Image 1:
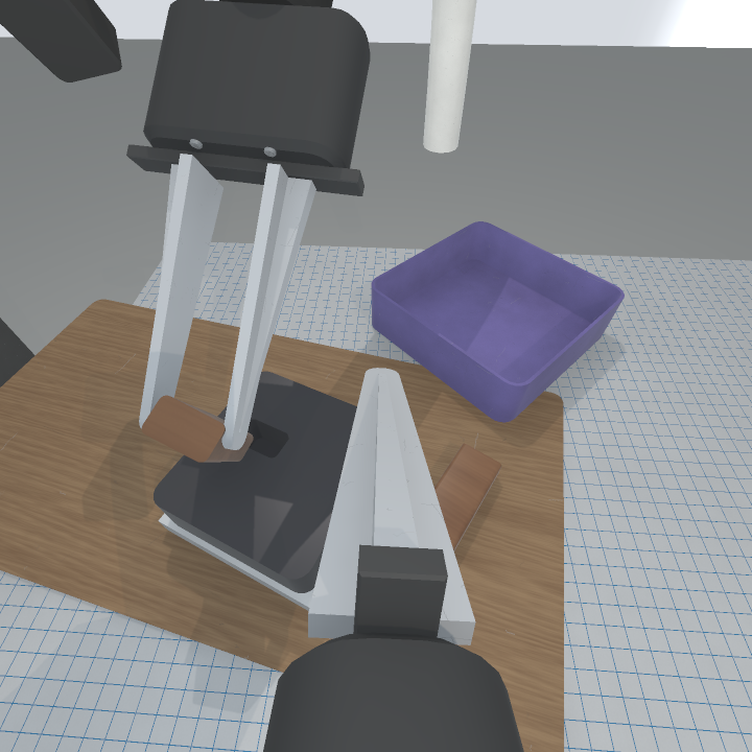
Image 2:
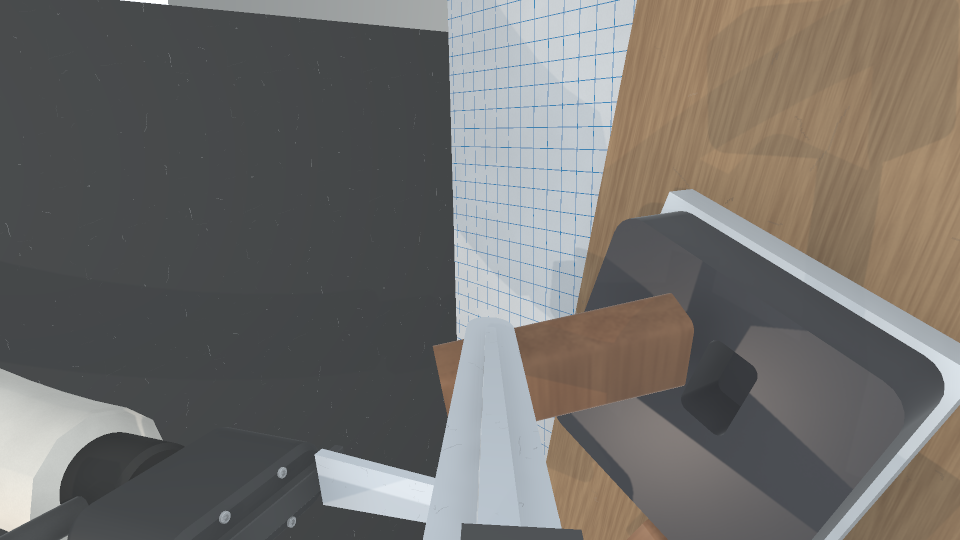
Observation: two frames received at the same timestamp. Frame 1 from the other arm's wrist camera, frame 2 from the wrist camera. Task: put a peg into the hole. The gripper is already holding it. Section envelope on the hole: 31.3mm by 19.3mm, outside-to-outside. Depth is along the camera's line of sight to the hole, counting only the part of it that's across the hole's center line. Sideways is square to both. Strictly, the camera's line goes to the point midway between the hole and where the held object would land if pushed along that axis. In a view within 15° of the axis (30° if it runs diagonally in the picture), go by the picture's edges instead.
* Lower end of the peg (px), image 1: (225, 438)
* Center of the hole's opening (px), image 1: (262, 437)
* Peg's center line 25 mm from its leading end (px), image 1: (215, 435)
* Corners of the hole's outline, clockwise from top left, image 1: (251, 417), (291, 435), (274, 459), (232, 440)
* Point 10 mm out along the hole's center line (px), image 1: (258, 429)
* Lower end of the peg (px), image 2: (676, 339)
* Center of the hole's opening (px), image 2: (716, 388)
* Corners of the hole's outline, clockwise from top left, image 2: (713, 335), (761, 372), (720, 440), (677, 402)
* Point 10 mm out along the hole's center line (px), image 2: (699, 396)
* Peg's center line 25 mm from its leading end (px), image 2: (605, 356)
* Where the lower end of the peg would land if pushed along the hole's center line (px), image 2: (698, 332)
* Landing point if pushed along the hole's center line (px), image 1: (230, 448)
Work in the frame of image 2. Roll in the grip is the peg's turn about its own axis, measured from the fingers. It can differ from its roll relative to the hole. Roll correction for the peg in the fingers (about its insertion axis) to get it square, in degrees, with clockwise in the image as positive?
-15°
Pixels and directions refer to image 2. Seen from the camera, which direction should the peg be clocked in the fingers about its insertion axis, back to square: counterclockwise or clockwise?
counterclockwise
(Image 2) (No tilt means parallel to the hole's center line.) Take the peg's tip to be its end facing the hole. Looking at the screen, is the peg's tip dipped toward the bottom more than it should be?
Yes
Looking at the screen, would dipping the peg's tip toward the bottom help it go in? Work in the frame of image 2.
No
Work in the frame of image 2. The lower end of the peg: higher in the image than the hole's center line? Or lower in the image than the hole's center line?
Higher
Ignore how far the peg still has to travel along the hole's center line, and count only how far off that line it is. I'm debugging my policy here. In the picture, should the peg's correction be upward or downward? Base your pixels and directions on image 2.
Downward
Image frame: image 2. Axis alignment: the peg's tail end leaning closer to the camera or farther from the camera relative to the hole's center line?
Farther
